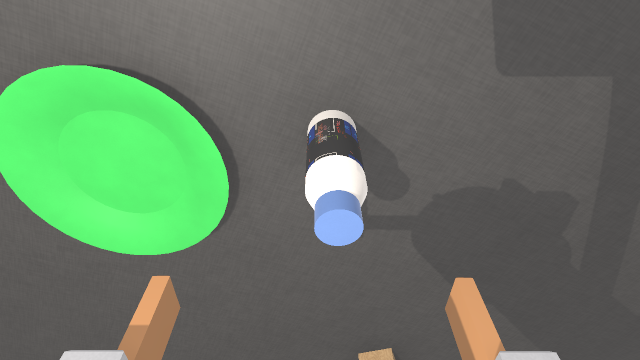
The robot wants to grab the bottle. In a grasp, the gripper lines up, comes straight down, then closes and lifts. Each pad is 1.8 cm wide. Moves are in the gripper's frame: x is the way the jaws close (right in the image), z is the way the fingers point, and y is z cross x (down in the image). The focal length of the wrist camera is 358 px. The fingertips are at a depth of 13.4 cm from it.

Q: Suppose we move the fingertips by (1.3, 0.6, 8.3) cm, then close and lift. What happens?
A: It slips out as the fingers close.
